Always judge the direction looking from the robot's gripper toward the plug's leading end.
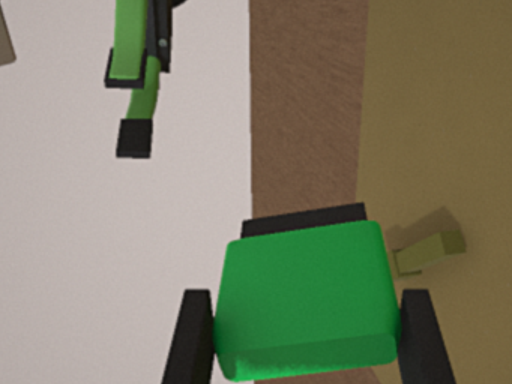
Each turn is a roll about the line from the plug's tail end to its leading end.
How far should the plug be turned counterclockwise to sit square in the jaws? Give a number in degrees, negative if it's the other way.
-11
